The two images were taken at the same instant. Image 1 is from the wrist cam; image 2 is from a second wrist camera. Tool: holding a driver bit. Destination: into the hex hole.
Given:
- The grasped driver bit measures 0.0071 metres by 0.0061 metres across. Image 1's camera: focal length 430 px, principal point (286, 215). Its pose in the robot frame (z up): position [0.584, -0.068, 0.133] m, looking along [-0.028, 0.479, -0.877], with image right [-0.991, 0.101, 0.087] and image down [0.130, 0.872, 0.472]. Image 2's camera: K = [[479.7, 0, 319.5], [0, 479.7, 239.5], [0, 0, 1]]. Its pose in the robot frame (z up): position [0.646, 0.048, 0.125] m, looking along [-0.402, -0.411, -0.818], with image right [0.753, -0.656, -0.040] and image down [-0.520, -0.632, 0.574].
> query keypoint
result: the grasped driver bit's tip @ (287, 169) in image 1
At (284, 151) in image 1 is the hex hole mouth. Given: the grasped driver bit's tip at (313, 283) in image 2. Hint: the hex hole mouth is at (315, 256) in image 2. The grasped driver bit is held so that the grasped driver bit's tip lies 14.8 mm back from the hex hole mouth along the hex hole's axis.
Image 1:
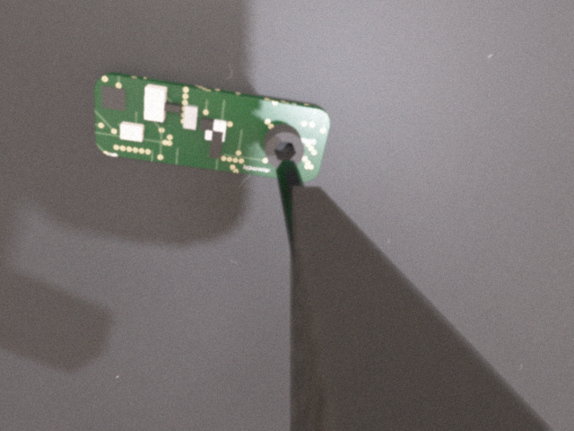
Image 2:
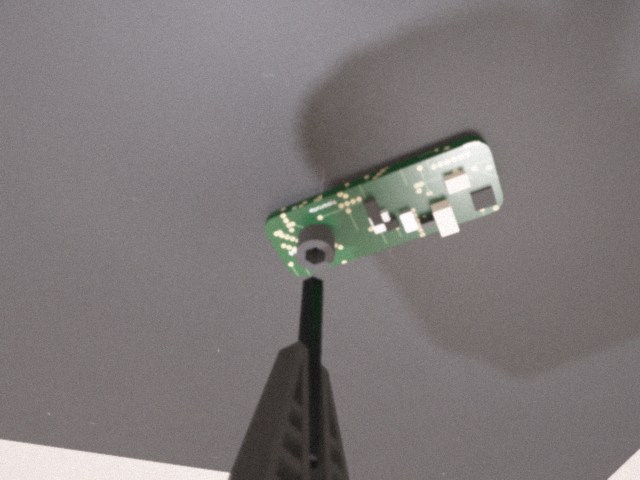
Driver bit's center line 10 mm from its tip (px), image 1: (290, 182)
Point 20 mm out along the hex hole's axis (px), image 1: (290, 175)
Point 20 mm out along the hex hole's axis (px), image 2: (311, 296)
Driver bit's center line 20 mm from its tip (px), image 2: (310, 333)
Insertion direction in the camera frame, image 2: [0.04, -0.57, 0.82]
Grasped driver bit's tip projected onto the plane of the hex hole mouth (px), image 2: (315, 254)
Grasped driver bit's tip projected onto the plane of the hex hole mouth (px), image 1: (283, 152)
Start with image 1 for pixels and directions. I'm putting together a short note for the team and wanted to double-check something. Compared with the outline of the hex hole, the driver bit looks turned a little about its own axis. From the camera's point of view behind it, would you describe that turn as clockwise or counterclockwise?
Counterclockwise
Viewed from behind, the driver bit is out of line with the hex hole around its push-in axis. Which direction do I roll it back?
Clockwise
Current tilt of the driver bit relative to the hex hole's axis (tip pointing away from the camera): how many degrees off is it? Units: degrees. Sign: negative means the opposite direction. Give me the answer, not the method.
1
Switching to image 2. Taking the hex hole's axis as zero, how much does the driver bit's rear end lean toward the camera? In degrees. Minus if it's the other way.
-1
